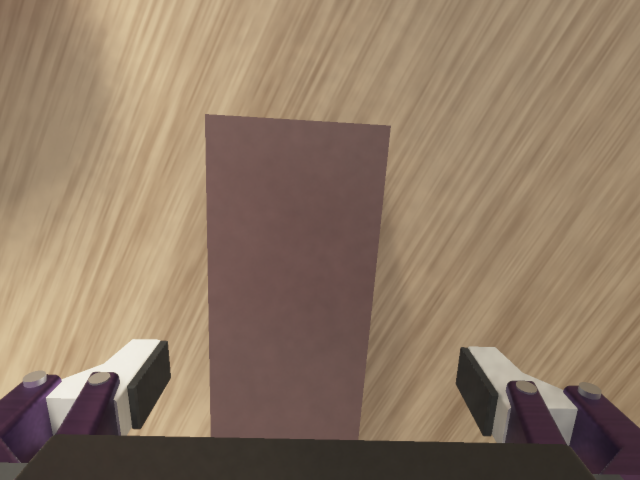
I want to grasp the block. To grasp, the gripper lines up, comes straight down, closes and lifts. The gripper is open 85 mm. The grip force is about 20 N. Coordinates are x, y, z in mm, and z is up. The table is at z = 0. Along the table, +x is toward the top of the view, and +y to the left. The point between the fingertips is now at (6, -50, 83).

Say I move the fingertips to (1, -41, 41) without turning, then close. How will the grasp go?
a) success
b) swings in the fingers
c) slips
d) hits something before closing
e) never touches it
a
